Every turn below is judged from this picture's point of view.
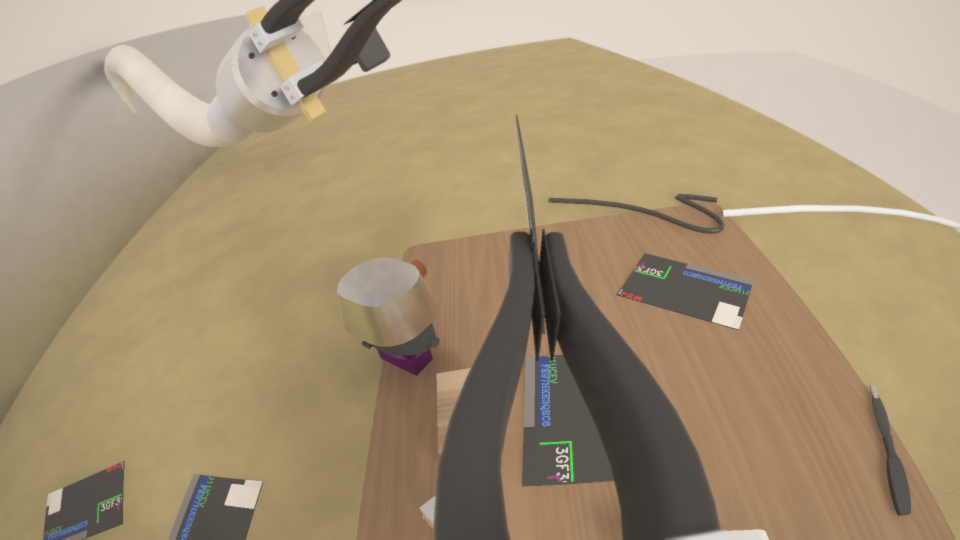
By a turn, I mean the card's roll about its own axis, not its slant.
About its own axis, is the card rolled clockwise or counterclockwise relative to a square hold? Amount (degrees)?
counterclockwise, 9°
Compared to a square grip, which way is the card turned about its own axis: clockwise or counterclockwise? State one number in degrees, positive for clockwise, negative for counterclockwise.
-9
